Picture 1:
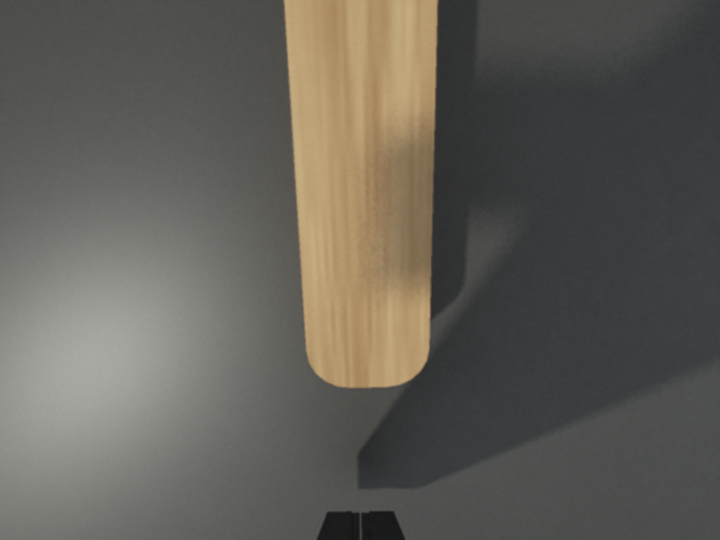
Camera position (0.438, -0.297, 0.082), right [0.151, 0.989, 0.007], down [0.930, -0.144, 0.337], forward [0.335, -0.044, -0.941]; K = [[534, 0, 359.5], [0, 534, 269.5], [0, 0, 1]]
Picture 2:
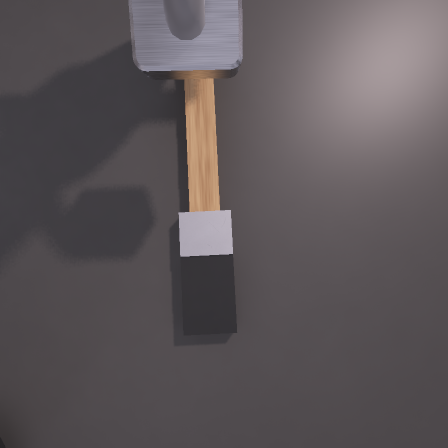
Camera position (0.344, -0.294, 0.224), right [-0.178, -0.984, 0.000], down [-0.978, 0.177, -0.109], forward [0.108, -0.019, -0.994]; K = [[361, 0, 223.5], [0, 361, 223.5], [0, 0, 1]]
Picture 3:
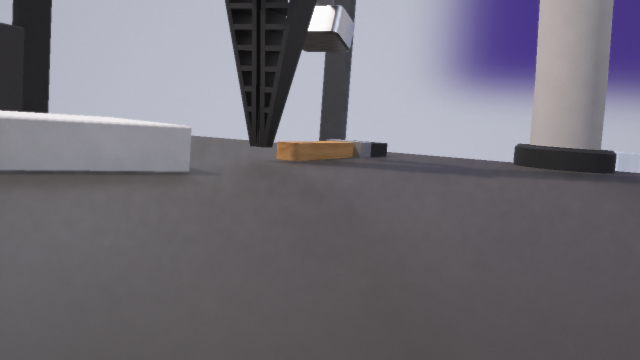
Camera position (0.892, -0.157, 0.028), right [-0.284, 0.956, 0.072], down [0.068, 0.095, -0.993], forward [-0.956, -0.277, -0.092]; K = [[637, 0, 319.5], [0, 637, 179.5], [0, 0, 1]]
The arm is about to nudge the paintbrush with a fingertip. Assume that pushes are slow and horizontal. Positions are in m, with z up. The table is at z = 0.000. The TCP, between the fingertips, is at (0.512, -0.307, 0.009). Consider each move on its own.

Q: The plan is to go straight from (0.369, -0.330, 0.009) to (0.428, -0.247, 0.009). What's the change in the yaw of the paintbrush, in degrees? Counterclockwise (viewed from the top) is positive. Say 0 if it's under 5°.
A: 31

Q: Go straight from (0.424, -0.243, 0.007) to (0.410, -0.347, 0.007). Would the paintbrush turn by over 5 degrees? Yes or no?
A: Yes

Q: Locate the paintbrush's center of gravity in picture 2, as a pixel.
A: (204, 201)

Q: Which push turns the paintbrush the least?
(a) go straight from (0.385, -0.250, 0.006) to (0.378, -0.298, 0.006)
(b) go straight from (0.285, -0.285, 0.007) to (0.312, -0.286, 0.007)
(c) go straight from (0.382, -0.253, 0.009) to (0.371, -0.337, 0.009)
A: (b)

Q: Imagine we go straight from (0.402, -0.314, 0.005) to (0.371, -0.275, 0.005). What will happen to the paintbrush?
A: It slides along with almost no turn.

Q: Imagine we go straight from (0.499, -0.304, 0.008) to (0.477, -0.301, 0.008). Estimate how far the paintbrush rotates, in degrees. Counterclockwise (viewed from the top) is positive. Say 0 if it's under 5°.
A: 0

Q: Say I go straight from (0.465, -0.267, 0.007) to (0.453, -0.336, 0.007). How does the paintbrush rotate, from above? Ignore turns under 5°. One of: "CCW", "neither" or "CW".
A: CW

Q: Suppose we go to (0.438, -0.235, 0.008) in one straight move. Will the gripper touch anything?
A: No.

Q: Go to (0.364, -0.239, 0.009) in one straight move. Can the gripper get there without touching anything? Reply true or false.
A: false

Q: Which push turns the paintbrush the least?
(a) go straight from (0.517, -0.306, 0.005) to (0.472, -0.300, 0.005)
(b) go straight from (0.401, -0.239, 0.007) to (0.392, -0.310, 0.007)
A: (a)

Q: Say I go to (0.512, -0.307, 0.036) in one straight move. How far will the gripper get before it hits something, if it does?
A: All the way

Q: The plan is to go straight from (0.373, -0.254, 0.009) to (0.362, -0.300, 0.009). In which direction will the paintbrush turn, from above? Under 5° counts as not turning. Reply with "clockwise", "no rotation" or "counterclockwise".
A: counterclockwise

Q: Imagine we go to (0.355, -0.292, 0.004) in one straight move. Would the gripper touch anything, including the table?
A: Yes

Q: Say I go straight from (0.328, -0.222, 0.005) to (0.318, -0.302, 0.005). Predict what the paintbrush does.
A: It slides, and turns counterclockwise by about 25° (seen from above).
